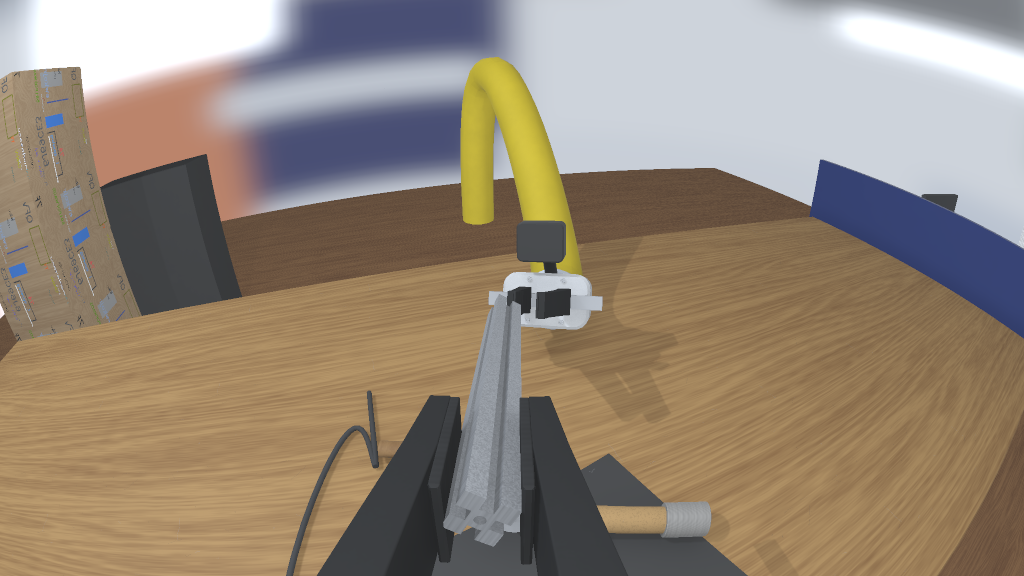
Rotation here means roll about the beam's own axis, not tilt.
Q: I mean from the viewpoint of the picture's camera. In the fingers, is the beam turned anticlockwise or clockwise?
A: Clockwise
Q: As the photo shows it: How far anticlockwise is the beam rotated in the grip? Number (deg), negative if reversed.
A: -28
